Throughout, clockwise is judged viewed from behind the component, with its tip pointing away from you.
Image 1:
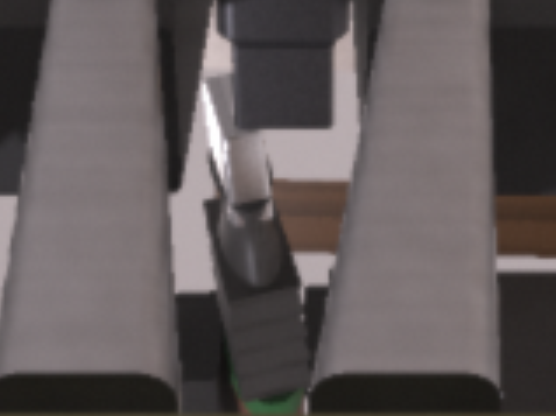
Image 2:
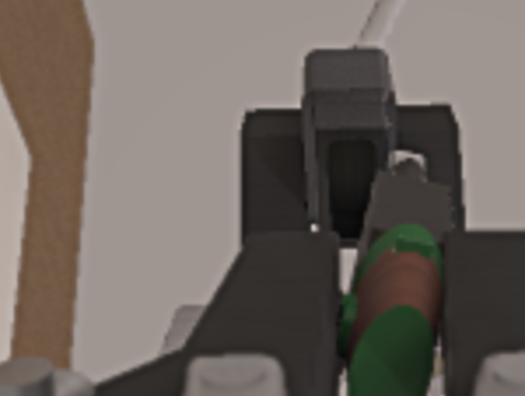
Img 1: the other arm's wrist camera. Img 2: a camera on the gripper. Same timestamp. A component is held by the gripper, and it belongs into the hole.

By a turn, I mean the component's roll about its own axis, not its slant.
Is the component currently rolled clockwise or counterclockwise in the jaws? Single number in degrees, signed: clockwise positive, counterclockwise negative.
14

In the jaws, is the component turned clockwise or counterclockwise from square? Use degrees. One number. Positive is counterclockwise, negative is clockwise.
-14

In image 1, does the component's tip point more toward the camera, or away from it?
Toward
